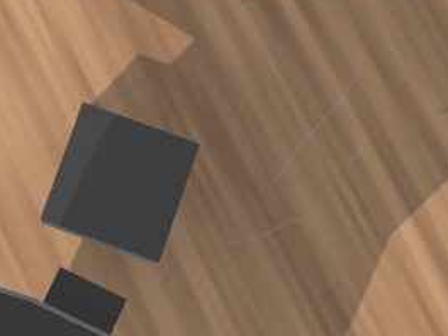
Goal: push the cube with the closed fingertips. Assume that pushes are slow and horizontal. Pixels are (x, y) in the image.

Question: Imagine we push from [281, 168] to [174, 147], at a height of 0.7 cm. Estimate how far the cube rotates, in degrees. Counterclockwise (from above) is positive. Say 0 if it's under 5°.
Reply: 18

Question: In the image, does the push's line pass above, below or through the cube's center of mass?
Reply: Above it

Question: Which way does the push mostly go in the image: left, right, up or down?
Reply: left
